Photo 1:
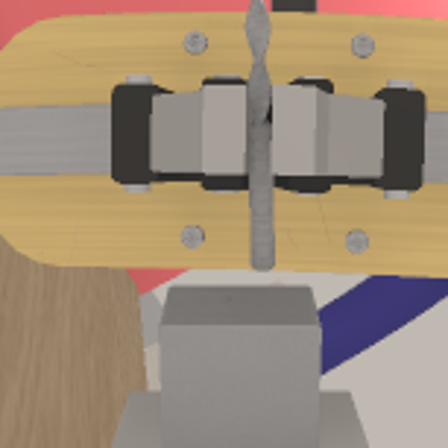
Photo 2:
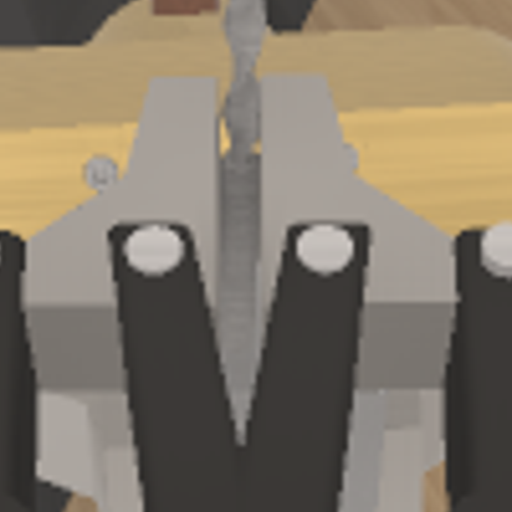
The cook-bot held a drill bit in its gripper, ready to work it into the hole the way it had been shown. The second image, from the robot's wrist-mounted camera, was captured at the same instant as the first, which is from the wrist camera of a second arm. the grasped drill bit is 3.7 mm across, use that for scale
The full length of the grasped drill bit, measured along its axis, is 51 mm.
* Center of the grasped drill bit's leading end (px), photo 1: (263, 267)
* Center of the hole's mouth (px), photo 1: (216, 299)
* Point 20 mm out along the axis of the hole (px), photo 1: (215, 170)
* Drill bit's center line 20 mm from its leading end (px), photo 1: (260, 142)
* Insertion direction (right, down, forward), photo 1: [0.00, 0.90, 0.44]
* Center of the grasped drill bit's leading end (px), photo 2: (235, 342)
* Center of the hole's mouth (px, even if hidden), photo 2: (301, 337)
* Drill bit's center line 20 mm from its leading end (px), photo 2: (239, 181)
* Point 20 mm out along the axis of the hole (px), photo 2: (306, 188)
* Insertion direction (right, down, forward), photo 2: [0.00, 0.80, 0.59]
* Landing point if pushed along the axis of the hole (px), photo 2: (235, 369)
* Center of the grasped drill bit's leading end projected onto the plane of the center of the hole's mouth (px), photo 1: (262, 291)
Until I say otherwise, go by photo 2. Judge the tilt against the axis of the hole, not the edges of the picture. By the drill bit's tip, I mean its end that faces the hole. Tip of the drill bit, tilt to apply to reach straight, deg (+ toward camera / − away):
-3.0°
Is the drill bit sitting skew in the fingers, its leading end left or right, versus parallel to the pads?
Left
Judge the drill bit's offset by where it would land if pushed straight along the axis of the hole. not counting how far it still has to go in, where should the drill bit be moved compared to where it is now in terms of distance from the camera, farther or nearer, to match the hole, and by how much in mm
farther, 5 mm
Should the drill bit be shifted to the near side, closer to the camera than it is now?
No
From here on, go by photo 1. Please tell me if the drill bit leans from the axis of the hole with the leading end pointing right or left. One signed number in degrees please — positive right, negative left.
1.6
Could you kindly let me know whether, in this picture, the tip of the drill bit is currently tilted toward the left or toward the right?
The tip is tilted toward the right.
